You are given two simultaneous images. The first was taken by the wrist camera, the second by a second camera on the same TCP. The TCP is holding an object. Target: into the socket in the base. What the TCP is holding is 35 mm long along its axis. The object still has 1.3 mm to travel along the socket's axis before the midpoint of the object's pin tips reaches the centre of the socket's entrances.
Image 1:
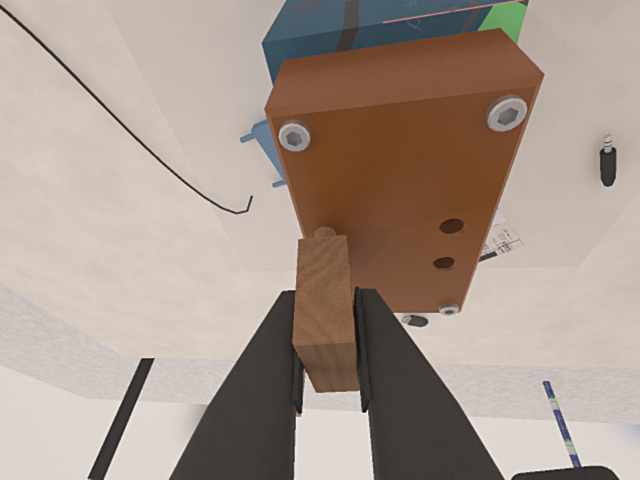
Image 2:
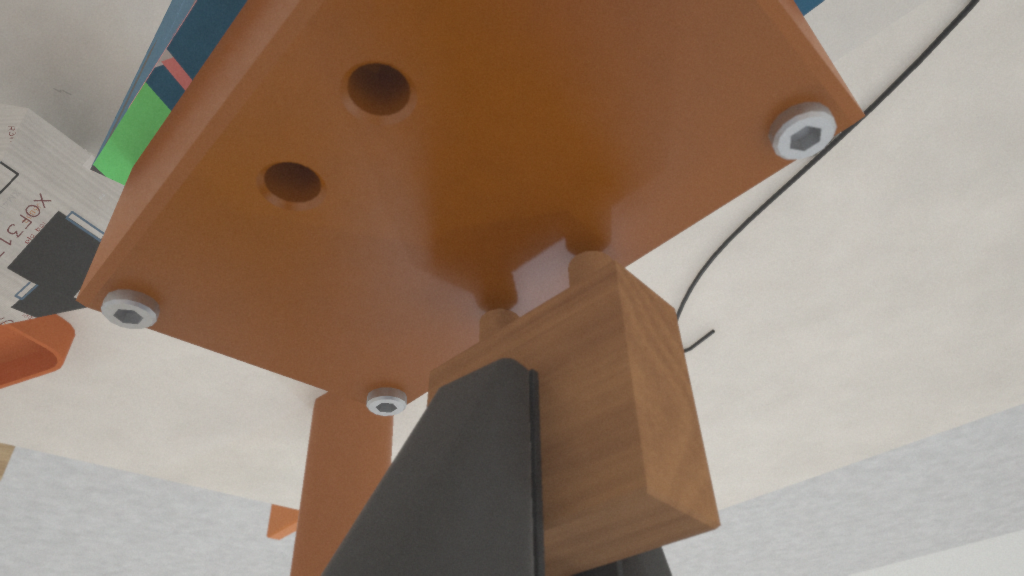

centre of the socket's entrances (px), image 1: (447, 247)
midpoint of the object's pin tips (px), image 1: (328, 250)
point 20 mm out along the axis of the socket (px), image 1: (463, 310)
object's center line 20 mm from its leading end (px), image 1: (330, 312)
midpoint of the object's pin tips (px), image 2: (543, 292)
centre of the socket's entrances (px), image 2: (332, 143)
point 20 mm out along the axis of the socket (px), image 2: (308, 296)
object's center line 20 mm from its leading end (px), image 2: (549, 424)
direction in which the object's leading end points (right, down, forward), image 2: [-0.01, -0.75, 0.67]
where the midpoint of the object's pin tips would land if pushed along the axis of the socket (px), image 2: (542, 284)
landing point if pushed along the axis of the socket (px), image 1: (328, 247)
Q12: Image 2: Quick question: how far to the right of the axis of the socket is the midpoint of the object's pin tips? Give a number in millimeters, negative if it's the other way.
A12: 24.4
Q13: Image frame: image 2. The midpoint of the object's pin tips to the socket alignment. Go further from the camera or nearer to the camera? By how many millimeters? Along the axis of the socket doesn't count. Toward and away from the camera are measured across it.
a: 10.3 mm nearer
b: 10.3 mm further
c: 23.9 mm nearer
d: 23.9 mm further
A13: c
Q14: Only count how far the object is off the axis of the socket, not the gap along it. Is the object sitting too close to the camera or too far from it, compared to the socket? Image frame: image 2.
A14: Too far
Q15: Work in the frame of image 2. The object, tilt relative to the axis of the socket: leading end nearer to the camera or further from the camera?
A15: further
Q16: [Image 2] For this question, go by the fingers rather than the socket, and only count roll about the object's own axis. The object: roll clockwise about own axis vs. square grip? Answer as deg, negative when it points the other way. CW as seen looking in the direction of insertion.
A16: -5
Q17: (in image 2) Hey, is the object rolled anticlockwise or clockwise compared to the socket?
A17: clockwise
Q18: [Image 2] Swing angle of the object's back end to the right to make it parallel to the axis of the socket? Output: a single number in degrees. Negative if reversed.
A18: 4
